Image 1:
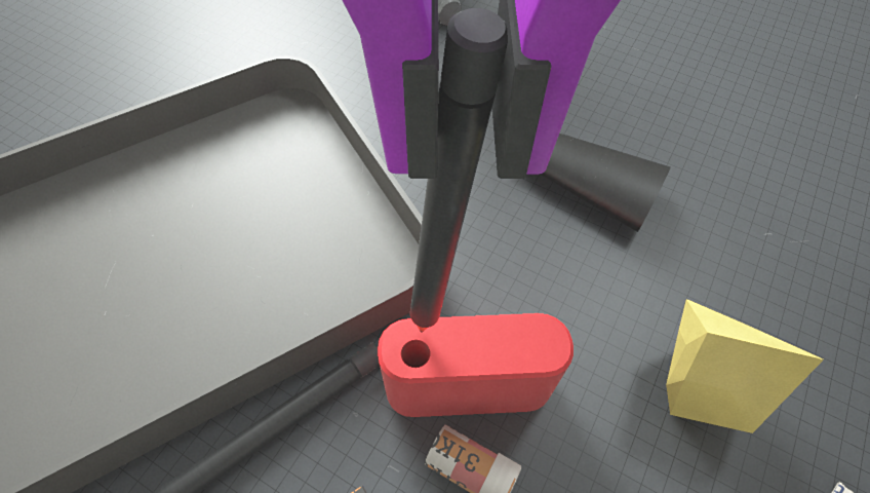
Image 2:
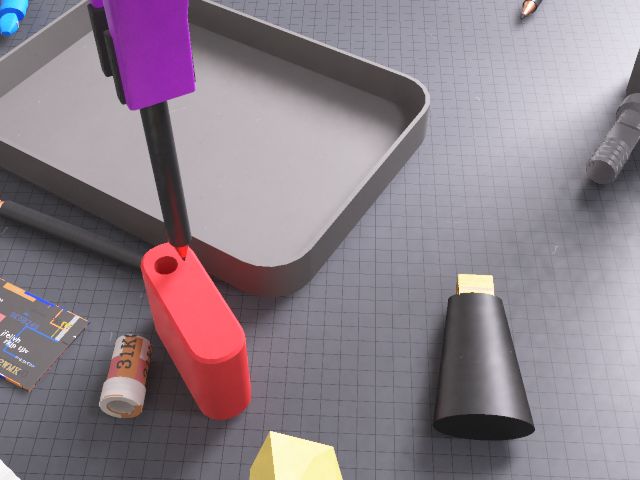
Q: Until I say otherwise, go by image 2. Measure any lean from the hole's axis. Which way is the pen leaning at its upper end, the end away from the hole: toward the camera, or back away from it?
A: Toward the camera
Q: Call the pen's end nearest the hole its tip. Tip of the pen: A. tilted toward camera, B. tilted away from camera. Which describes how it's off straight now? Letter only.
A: B
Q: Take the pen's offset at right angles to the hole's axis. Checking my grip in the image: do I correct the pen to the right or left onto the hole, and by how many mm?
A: Left, 8.2 mm
